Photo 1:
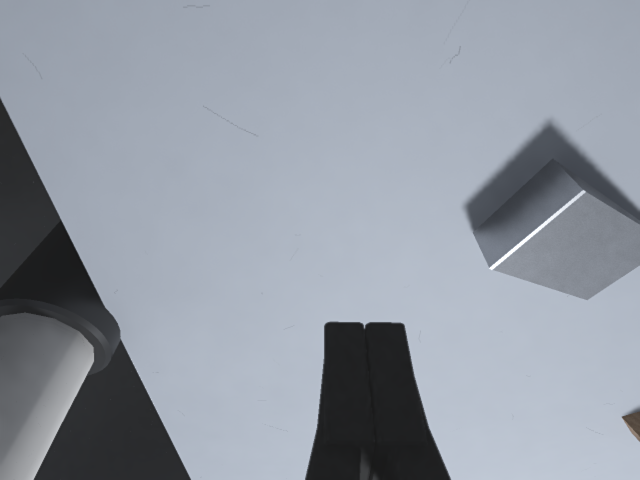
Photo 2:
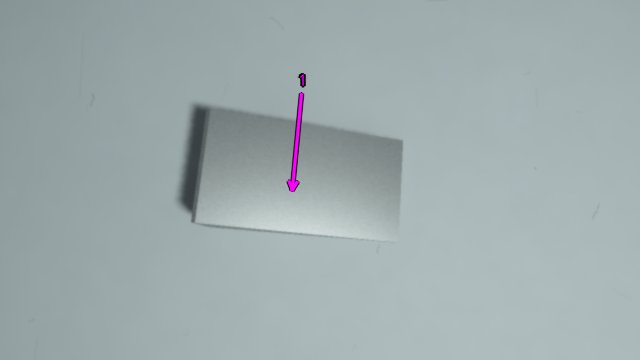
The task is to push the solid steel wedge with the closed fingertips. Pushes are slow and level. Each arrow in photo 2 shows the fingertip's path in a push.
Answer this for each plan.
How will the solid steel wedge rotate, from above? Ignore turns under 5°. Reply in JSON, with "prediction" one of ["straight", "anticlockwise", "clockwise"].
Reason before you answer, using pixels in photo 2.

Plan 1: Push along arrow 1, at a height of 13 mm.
Center of mass: (279, 178)
Path: (301, 94) to (292, 189)
Looking along the push, its line passes 8 mm left of the center of mass.
Pushing on the left turns it clockwise.
Answer: {"prediction": "clockwise"}
